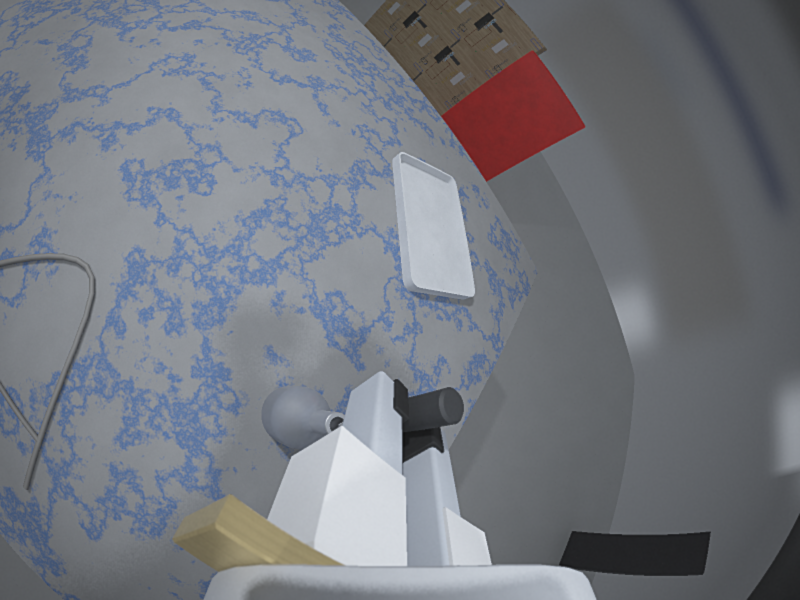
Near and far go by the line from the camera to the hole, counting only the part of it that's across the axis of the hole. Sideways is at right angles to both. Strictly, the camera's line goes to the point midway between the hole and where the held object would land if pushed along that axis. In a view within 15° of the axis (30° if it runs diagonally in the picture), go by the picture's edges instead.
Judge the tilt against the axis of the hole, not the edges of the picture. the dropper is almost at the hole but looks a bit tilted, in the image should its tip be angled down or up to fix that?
its tip should be angled up.
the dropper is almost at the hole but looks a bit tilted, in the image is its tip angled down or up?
its tip is angled down.
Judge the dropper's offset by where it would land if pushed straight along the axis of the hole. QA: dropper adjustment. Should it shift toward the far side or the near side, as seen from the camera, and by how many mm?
Far side, 7 mm
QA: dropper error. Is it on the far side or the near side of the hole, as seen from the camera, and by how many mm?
Near side, 7 mm
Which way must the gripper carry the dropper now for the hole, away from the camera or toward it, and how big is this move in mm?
Away from the camera, 7 mm.
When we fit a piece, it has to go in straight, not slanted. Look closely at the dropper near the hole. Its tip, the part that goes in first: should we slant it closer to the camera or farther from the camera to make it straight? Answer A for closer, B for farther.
B
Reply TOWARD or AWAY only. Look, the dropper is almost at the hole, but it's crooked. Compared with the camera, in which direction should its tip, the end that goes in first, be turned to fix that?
AWAY
